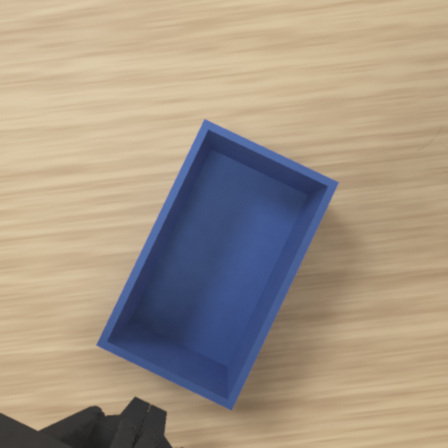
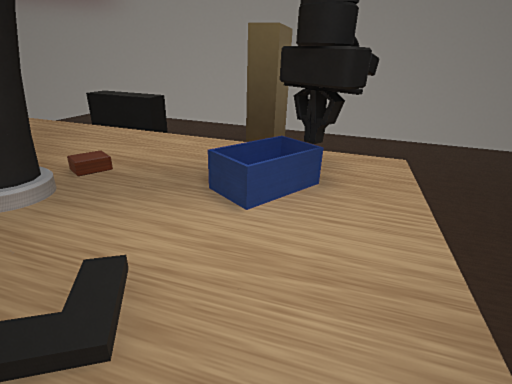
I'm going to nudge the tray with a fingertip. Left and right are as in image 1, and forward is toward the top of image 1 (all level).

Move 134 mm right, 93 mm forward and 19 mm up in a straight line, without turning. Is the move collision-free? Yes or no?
No
